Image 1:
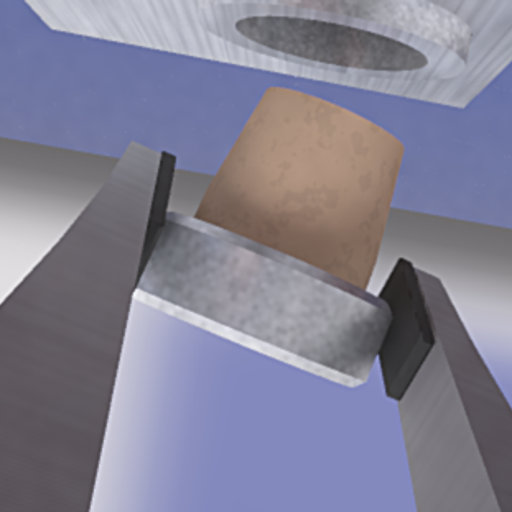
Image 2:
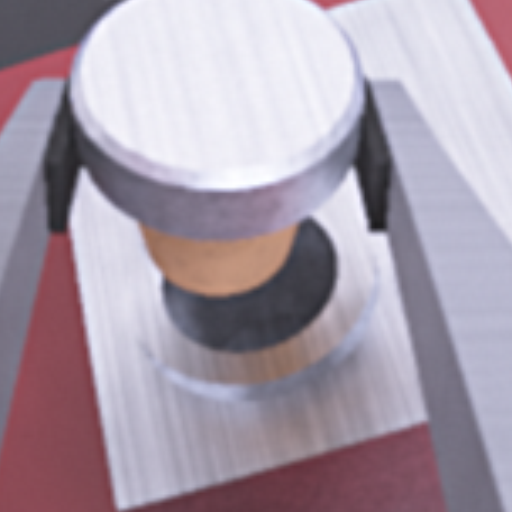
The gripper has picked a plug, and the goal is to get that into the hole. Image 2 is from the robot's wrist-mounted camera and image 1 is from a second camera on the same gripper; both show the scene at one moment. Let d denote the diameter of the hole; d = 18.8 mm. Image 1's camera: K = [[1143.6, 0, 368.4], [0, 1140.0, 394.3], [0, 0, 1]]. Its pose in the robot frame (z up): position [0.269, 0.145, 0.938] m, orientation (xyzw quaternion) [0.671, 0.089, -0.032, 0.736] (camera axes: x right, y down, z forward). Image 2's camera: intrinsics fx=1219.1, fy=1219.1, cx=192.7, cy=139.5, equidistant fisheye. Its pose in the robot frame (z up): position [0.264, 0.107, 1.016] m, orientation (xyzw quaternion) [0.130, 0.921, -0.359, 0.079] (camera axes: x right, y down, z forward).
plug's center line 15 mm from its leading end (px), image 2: (217, 133)
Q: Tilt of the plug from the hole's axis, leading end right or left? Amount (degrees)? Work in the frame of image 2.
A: 13° left
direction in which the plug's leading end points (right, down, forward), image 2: [0.02, 0.66, 0.75]
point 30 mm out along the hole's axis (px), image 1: (280, 350)
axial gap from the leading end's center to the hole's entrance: 7 mm
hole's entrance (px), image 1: (331, 45)
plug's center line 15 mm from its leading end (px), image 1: (277, 262)
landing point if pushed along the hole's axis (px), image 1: (347, 50)
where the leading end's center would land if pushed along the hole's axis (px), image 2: (232, 272)
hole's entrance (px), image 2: (248, 274)
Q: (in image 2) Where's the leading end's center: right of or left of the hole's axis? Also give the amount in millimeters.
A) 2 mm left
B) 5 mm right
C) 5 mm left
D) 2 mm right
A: A
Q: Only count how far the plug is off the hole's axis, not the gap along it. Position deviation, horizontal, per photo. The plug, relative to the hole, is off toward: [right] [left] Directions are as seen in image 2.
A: Left
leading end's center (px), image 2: (217, 233)
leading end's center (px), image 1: (335, 120)
